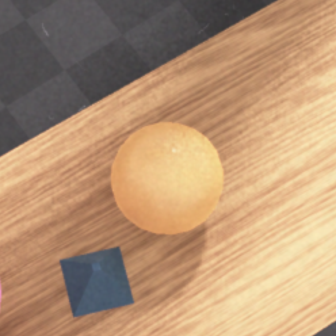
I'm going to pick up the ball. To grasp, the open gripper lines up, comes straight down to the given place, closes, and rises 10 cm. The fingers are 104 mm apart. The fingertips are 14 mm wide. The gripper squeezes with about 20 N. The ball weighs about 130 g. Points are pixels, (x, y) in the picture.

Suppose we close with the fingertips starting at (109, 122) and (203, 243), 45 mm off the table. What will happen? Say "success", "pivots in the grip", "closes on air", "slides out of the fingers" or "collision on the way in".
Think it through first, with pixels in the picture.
Way in: clear.
The fingers overlap it by 29 mm from their tips.
Width at the pads: 70 mm
Once gripped, the pads press on it about 10° from head-on.
Weight: about 130 g
Center of mass: (167, 178), 10 mm horizontally from the middle of where it's gripped
The pads can hold that.
Answer: success
